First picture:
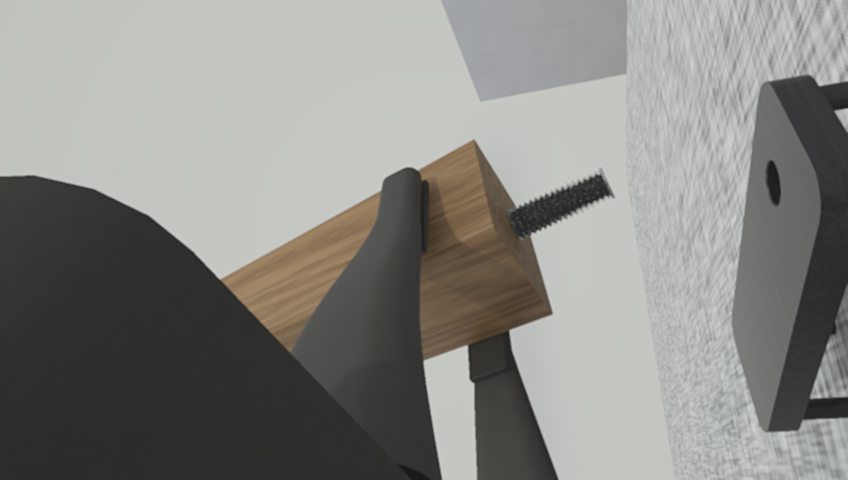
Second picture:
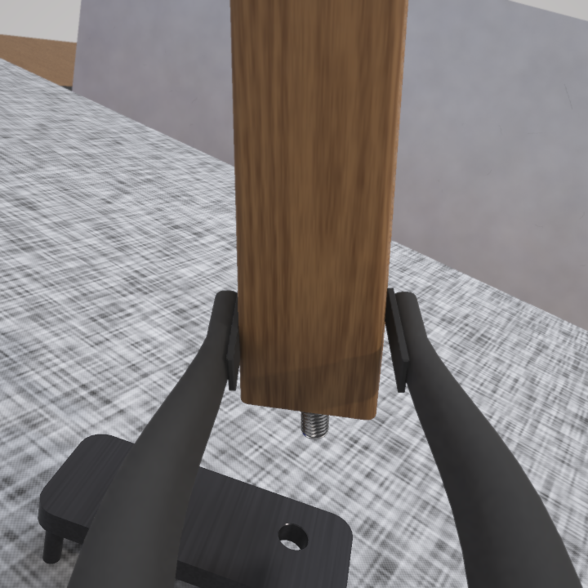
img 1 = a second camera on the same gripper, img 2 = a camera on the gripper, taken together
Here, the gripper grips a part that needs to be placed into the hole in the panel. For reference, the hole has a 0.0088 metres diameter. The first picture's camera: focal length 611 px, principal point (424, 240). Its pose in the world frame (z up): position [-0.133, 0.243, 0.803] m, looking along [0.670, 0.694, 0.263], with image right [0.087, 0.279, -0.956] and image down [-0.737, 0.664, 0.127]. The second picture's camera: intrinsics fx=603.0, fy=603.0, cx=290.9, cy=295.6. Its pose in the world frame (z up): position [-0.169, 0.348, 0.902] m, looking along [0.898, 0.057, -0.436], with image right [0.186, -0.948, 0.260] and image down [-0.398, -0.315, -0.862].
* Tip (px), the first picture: (608, 182)
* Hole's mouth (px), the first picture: (772, 183)
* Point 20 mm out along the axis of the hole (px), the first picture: (661, 198)
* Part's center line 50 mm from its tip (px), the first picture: (412, 271)
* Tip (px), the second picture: (314, 429)
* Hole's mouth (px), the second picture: (293, 536)
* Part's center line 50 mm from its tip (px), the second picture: (318, 279)
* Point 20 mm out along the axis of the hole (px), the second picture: (312, 485)
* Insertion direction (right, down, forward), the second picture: [-0.26, 0.86, 0.44]
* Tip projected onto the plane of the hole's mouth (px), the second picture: (287, 504)
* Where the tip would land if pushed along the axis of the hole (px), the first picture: (754, 161)
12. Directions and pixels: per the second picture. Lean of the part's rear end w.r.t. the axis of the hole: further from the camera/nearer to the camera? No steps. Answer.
Nearer
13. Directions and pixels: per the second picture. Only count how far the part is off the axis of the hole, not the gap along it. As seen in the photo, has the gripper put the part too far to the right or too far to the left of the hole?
It has put it too far to the left.
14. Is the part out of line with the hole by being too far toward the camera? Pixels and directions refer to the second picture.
No
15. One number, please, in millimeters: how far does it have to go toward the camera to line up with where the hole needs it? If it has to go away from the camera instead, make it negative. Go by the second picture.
+10.8 mm
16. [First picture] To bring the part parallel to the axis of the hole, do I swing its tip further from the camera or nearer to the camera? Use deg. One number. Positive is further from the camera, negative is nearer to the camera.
+2.0
